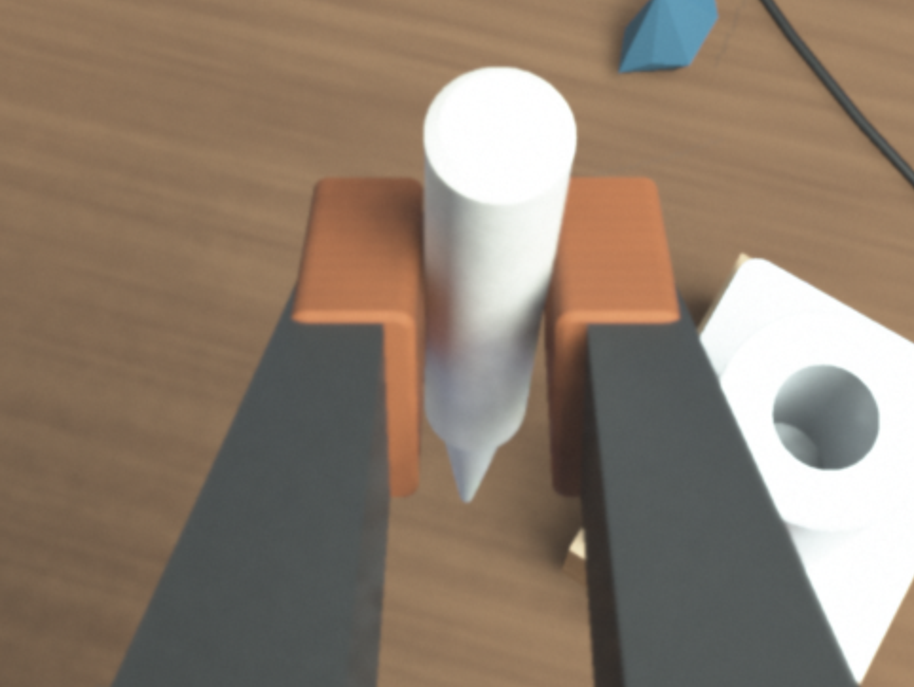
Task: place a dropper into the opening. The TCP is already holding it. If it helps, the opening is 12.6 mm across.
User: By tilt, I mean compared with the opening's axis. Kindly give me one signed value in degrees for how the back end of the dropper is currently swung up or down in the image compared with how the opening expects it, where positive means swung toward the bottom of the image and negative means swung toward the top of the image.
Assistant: -5°

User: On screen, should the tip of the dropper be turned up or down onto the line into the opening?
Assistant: up

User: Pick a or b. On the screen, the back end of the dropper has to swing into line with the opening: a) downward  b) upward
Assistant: a

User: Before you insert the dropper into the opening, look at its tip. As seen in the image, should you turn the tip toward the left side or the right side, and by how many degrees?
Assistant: The right side, 2 degrees

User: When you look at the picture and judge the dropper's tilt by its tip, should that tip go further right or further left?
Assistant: The tip should go further right.

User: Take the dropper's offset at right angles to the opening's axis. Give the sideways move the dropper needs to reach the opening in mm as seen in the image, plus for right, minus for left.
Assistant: +41 mm

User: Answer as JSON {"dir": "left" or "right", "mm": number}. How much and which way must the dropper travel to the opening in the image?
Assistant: {"dir": "right", "mm": 41}

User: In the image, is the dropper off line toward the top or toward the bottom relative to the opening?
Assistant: Toward the bottom

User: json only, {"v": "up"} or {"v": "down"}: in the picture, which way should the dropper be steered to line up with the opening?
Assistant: {"v": "up"}
